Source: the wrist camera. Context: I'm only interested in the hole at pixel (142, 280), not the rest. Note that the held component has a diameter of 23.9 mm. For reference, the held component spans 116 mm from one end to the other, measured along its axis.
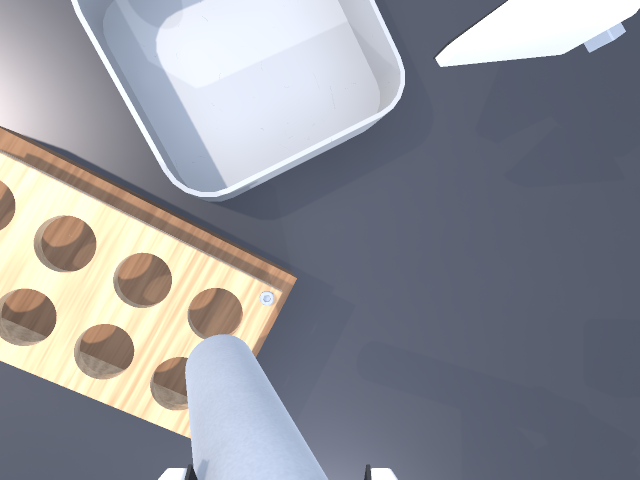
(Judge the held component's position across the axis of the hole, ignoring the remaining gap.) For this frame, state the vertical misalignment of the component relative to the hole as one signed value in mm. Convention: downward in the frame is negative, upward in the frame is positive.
-26.5 mm
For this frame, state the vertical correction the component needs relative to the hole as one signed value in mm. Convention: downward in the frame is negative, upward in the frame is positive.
+26.5 mm
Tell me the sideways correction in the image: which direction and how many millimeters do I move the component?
Left, 35.7 mm
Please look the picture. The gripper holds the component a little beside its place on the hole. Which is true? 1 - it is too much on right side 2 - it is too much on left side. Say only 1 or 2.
1
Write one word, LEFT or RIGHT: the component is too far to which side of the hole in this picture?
RIGHT
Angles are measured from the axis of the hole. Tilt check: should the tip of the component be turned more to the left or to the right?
right
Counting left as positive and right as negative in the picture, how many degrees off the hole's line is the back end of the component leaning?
-11°
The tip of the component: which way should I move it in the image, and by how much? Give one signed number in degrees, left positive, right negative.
-11°
